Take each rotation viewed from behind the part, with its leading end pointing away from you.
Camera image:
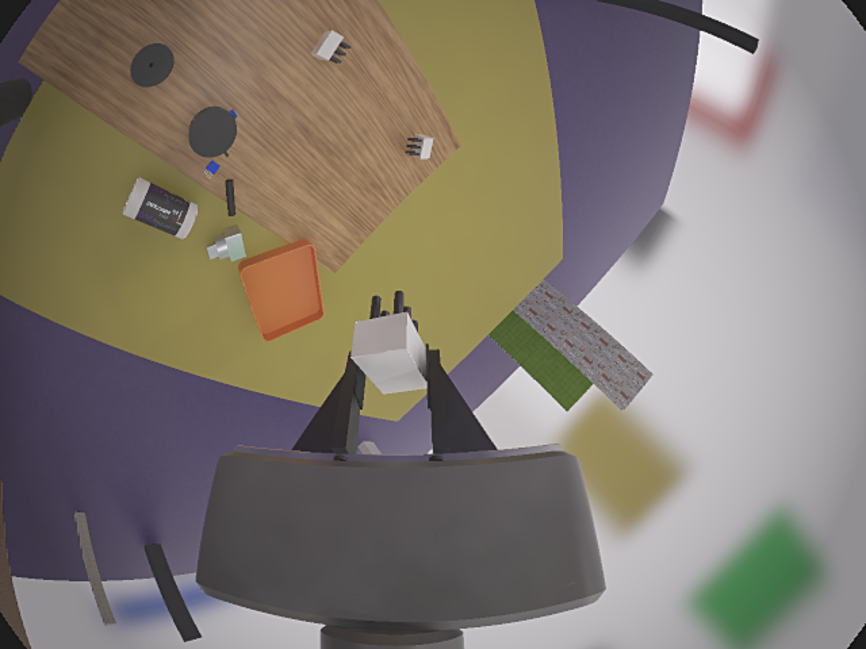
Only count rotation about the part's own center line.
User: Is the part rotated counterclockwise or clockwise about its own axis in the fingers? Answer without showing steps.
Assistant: counterclockwise
